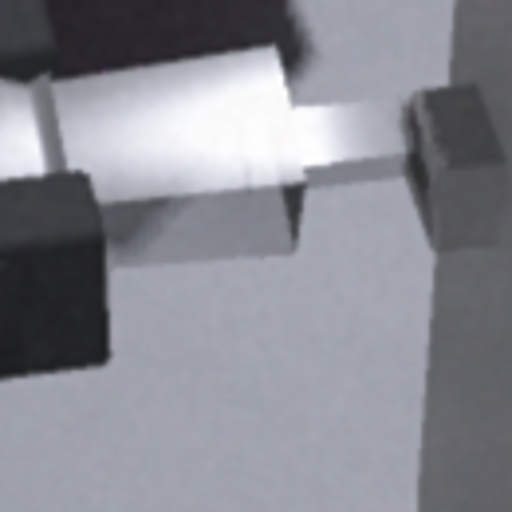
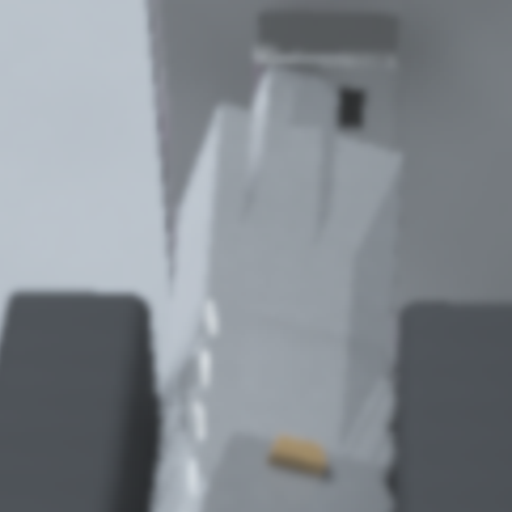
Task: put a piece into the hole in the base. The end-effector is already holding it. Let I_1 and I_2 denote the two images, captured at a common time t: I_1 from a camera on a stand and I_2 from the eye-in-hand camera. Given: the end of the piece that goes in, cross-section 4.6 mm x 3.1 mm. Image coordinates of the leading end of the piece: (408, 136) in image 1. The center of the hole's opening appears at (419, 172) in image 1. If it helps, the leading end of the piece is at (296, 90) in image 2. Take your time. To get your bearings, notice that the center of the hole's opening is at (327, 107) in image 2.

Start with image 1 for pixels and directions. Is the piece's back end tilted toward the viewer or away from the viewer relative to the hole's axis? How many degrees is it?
0.0 degrees
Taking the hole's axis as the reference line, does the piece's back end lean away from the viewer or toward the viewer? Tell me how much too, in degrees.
0.0 degrees
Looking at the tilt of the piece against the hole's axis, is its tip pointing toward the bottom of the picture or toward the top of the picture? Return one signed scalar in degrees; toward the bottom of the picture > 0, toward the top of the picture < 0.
0.0
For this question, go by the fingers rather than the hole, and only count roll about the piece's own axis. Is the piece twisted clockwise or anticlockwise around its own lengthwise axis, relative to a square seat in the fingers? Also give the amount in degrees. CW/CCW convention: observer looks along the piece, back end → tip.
clockwise, 18.3 degrees
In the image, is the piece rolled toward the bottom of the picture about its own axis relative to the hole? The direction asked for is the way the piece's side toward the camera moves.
yes
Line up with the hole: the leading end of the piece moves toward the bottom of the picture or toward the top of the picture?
down
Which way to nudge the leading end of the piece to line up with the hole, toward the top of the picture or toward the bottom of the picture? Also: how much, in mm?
down, 2.6 mm
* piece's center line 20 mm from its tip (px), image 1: (131, 170)
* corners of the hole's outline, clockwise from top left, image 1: (413, 132), (429, 175), (426, 213), (410, 170)
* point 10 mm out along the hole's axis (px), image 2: (321, 213)
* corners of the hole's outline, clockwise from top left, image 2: (289, 86), (365, 88), (364, 128), (290, 126)
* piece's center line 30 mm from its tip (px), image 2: (268, 461)
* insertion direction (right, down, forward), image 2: [0.03, -0.71, 0.70]
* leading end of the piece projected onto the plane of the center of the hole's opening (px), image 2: (297, 85)
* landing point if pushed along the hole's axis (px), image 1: (414, 135)
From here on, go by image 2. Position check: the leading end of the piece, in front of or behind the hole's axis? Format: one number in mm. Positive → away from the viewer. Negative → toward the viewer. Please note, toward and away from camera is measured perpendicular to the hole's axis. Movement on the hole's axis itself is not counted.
-1.6
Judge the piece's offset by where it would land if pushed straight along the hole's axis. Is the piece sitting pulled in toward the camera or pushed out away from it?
Pulled in toward the camera, 1.6 mm.
